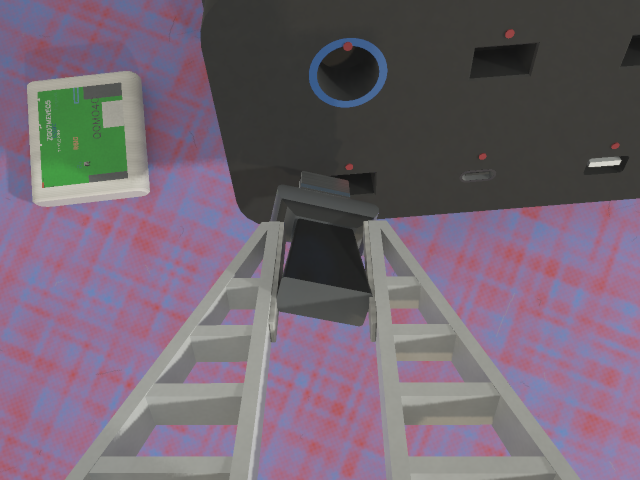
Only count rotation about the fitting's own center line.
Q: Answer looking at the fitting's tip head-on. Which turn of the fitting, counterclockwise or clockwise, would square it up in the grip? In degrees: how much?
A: clockwise, 15°

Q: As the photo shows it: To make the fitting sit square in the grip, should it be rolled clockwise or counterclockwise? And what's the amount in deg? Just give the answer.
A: counterclockwise, 15°
